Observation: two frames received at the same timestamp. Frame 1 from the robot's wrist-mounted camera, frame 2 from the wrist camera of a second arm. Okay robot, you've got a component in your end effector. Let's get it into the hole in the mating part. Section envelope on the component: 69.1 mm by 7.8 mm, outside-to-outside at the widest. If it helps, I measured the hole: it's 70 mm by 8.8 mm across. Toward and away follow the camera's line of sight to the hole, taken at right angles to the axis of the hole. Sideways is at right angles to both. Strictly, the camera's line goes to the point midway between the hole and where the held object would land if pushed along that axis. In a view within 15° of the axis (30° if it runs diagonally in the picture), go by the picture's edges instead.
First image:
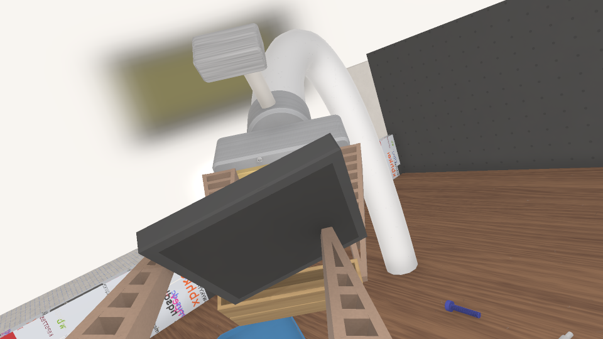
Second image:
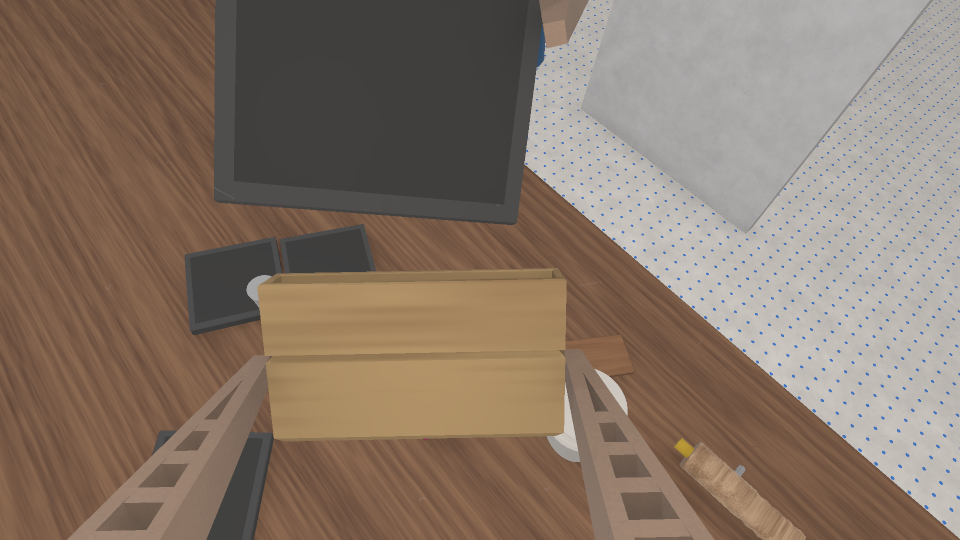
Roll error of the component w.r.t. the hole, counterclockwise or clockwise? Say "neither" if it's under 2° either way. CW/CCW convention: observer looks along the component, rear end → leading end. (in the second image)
counterclockwise
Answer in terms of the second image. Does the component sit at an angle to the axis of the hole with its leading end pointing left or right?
left
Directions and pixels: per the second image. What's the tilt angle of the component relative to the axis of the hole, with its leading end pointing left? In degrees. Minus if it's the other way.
7
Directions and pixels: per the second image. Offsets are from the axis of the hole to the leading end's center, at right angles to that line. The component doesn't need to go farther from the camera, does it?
Yes, it does.
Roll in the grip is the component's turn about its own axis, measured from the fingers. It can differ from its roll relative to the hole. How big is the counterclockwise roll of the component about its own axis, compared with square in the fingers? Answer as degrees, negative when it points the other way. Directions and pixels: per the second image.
23
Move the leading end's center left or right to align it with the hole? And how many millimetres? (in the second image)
8.8 mm right
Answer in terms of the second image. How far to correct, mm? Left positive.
-8.8 mm
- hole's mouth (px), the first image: (288, 283)
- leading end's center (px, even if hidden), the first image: (298, 263)
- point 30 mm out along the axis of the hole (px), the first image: (276, 263)
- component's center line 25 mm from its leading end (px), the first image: (282, 244)
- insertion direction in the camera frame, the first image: [0.14, 0.57, 0.81]
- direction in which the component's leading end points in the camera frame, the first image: [0.27, 0.53, 0.80]
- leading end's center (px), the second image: (374, 212)
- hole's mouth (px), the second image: (414, 276)
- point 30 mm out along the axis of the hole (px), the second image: (409, 153)
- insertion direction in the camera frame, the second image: [0.02, 0.98, 0.22]
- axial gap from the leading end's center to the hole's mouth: 16.4 mm
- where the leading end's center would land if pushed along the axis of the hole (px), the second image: (378, 279)
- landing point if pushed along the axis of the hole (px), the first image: (303, 274)
